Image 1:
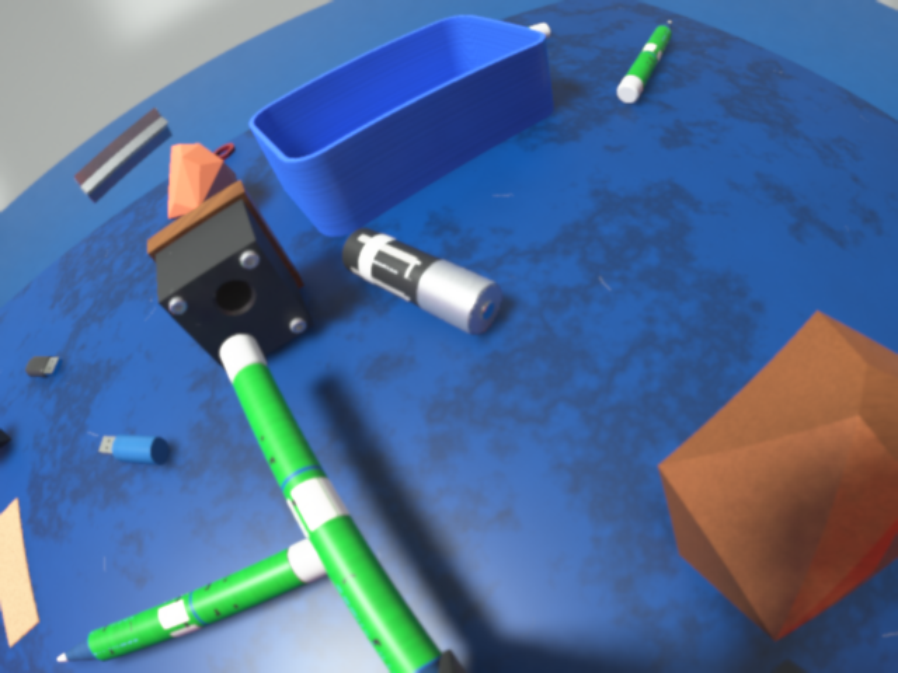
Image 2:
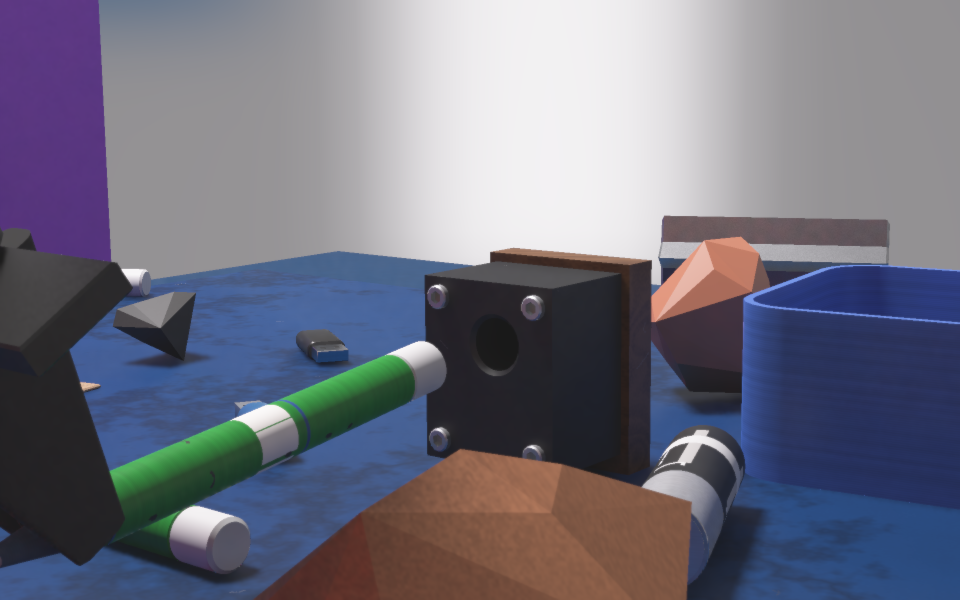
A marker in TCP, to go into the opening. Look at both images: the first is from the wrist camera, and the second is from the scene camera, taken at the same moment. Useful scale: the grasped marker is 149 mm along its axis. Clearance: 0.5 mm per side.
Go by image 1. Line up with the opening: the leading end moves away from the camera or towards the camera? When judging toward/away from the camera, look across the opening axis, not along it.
Towards
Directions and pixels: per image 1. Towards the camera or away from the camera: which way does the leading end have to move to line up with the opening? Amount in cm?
0.37 cm towards
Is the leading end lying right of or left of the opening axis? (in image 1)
Left
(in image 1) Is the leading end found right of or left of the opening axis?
Left
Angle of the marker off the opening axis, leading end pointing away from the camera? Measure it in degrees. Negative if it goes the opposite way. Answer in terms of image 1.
-2
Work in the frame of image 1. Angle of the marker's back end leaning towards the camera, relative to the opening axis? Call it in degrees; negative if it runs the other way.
-2
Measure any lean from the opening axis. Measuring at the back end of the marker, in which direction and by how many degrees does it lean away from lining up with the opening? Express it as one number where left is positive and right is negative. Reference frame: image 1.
-7°
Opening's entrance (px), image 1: (234, 297)
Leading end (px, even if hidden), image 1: (238, 347)
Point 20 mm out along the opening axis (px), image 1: (243, 332)
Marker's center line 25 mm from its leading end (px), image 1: (262, 400)
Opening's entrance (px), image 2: (494, 345)
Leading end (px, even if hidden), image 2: (427, 365)
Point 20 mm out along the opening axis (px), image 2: (446, 357)
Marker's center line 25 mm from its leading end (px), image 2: (369, 391)
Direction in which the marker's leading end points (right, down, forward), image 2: [0.54, -0.22, 0.81]
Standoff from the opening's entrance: 2.24 cm
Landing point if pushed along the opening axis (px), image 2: (480, 351)
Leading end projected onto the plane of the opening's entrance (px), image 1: (227, 307)
